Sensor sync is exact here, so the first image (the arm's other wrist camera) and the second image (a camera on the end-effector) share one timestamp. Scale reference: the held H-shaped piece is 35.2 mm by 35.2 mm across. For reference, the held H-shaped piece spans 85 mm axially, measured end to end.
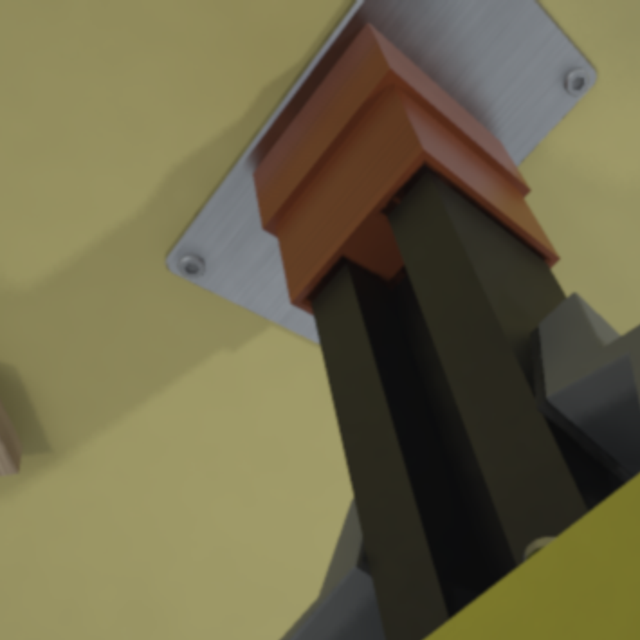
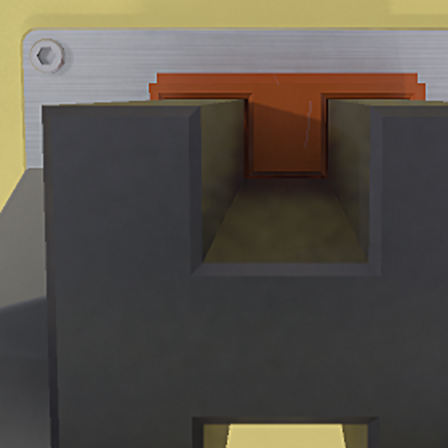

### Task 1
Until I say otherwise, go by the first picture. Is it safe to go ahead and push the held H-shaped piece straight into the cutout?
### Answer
Yes. It's lined up and straight, so guide it straight in.
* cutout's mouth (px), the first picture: [431, 280]
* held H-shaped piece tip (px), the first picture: [432, 280]
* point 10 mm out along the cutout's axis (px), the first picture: [443, 310]
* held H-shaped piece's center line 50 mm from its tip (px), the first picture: [506, 463]
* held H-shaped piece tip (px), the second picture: [285, 219]
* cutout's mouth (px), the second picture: [287, 220]
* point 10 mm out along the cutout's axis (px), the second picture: [287, 228]
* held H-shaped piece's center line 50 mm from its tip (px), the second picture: [285, 272]
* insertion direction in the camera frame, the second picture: [0.00, -0.13, 0.99]
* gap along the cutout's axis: 0 mm
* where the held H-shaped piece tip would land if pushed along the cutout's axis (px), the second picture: [285, 219]
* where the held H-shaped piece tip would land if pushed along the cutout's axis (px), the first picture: [432, 280]
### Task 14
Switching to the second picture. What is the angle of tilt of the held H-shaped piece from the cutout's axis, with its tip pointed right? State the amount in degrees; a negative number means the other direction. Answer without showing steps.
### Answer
0
